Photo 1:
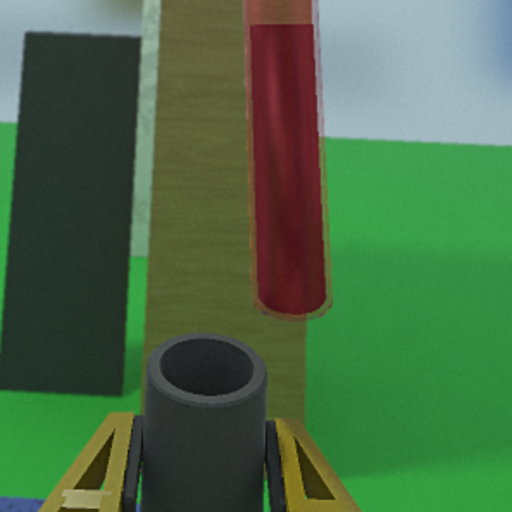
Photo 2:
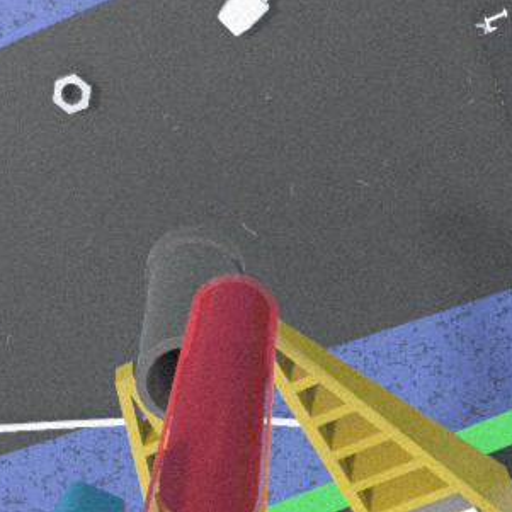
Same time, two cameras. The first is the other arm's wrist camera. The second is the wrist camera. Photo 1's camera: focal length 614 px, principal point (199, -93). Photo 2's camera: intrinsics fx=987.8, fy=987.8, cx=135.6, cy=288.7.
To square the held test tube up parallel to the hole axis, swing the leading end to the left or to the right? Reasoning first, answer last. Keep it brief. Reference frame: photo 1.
Leading end at (292, 304)
50 mm back along its center line: (282, 58)
If it were straight, that would be at (296, 59)
The difference has a component of 13.6 px to the left
At about 4.54 px/mm, that's 13.6 / 4.54 = 3.0 mm
Its back end leans asin(3.0 / 50) = 3° that way, so its leading end points to the right
Answer: left
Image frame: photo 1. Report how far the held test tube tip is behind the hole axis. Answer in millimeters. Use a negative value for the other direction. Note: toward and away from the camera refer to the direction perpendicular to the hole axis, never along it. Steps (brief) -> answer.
Photo 1: leading end at (292, 304), hole at (206, 364)
Photo 2: leading end at (234, 311), hole at (188, 383)
Let g be the gap along the axis, d the offset away from photo 1's camera, and s the offset to the right in photo 1
s ≈ 16.5 mm
In photo 1 it looks 11.1 mm out along the axis: 0.88 g + 0.48 d - 0.03 s = 11.1
In photo 2 it looks -14.7 mm out along the axis: 0.53 g - 0.76 d - 0.39 s = -14.7
Solving: g = 5.2 mm, d = 14.5 mm
Answer: 14.5
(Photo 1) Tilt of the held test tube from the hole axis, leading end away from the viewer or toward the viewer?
toward
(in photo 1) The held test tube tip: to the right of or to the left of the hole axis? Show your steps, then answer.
Leading end at (292, 304), hole at (206, 364)
Gap along the axis ≈ 5.2 mm
Pushed straight in, it lands at (291, 331)
Its miss has a component of 83.9 px to the right
Scale that way ≈ 5.08 px/mm
Offset = 83.9 / 5.08 = 16.5 mm
Answer: right
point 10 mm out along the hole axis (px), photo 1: (208, 307)
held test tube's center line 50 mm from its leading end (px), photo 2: (212, 459)
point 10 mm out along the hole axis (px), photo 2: (187, 410)
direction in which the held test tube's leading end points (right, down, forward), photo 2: [0.15, -0.42, 0.89]
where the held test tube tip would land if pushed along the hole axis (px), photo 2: (234, 298)
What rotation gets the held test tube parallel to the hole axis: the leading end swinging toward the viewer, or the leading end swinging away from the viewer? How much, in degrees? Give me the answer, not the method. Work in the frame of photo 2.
toward, 1°
